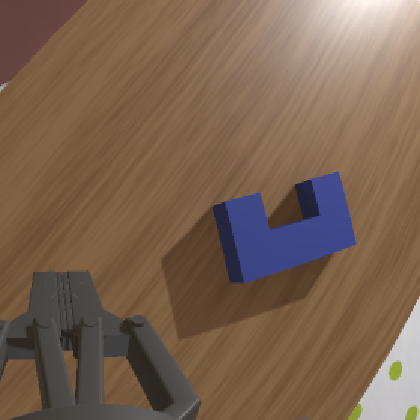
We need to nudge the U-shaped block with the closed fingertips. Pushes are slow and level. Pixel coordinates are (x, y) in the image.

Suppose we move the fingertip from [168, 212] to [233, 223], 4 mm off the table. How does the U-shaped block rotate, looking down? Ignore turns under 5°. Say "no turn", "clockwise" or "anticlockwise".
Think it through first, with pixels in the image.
In the image, it goes mostly right.
The center of mass is at [289, 231]. Projected to the push's height, it's at [284, 232].
The push's line passes through the center of mass.
Pushing right, through the center of mass, slides it with almost no turn.
Answer: no turn
